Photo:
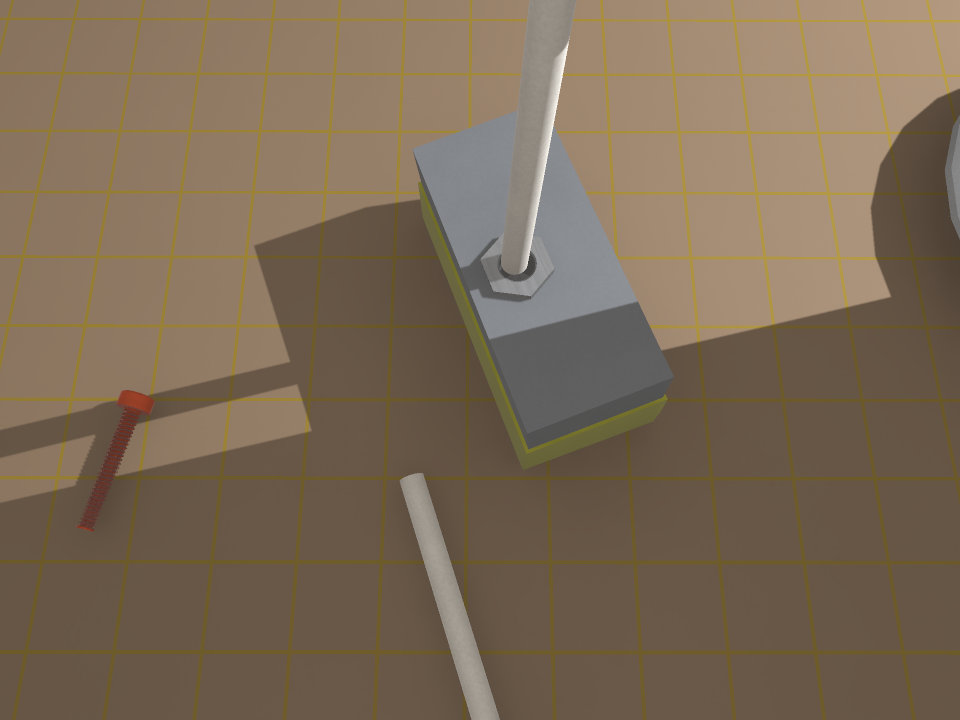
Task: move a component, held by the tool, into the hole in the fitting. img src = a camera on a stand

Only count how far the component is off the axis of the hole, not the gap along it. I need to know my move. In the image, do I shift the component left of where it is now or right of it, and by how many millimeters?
Right of it, 1 mm
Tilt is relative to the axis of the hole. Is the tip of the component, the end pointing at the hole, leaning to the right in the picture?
No
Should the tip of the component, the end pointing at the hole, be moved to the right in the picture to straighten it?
Yes
